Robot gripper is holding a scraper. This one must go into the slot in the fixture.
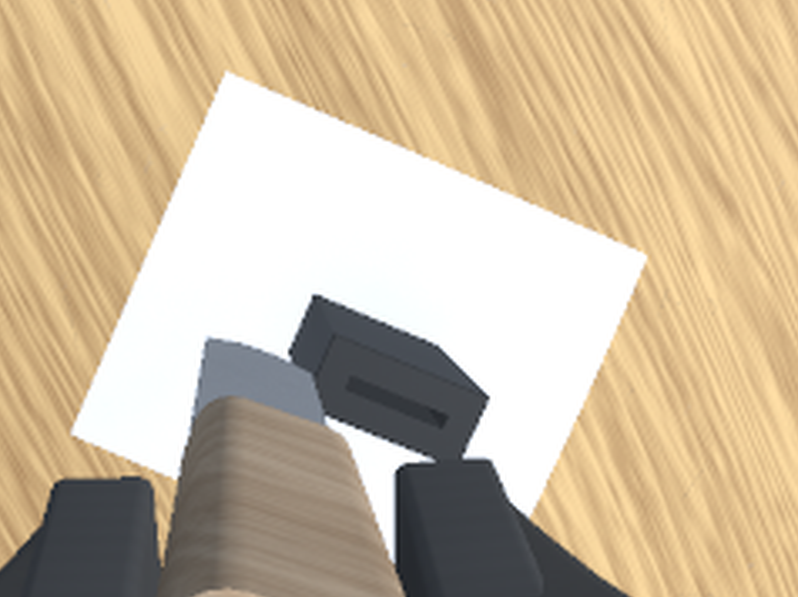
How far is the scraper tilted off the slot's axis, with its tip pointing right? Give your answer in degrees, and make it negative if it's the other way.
0

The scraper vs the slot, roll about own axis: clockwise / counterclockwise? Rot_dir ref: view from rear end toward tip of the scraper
Counterclockwise

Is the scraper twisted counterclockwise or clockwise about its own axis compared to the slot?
Counterclockwise

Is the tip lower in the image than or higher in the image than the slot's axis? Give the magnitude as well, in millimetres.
Higher, 11.1 mm

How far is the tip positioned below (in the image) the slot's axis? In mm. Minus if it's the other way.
-11.1
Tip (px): (257, 350)
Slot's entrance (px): (397, 402)
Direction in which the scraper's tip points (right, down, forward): [0.02, 0.01, 1.00]
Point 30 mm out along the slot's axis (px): (422, 445)
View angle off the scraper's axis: 10°
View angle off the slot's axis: 14°

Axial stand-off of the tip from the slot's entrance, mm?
Unclear when looking along the axis: about 0 to 21 mm. A look from the side would settle it.
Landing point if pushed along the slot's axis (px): (256, 340)
